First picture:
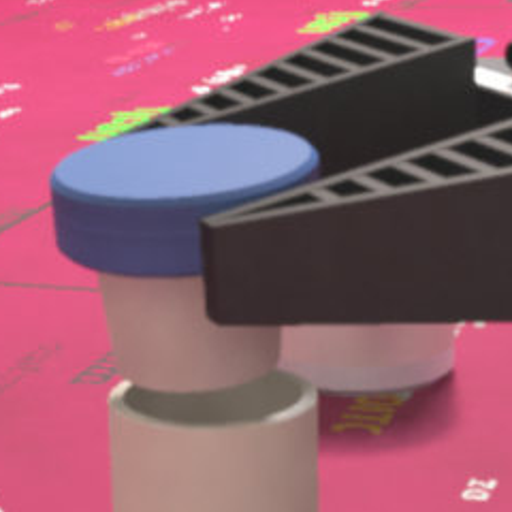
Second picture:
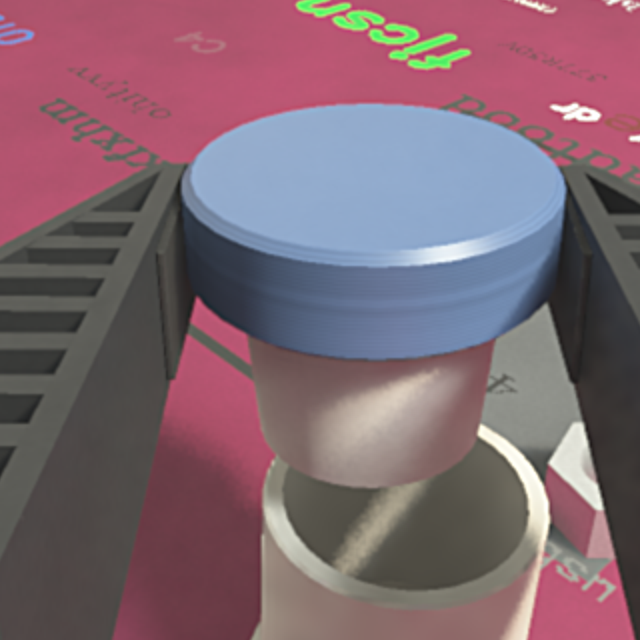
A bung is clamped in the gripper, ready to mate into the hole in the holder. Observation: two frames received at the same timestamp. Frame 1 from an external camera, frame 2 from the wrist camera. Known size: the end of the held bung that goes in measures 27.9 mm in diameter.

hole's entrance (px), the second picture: (405, 493)
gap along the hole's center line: 7.5 mm
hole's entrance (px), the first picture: (212, 393)
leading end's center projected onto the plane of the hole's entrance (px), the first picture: (199, 406)
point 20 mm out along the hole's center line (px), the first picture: (209, 268)
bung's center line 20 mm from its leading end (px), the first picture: (187, 233)

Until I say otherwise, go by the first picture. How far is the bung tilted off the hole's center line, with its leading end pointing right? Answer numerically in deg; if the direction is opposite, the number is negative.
+3

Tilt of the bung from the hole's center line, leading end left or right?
right
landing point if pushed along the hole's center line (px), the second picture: (366, 465)
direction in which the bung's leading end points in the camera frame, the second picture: [0.00, 0.89, 0.45]
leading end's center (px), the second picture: (369, 416)
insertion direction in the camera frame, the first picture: [0.04, 0.93, 0.37]
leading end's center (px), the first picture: (197, 359)

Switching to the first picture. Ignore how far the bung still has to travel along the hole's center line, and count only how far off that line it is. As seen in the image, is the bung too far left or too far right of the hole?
Too far left

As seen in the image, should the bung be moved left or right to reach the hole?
Right
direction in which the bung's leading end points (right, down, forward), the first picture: [0.09, 0.90, 0.43]

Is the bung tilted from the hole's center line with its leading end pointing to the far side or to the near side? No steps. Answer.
far side

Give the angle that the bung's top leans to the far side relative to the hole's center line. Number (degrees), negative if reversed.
-4
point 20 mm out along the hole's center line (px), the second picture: (419, 354)

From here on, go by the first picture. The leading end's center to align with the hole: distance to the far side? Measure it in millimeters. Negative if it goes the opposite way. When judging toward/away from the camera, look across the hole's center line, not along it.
+6.0

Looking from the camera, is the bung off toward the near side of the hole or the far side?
Near side

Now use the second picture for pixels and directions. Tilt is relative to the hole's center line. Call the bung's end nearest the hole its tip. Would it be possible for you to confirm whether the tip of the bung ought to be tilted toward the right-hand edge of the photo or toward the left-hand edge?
It ought to be tilted toward the left-hand edge.
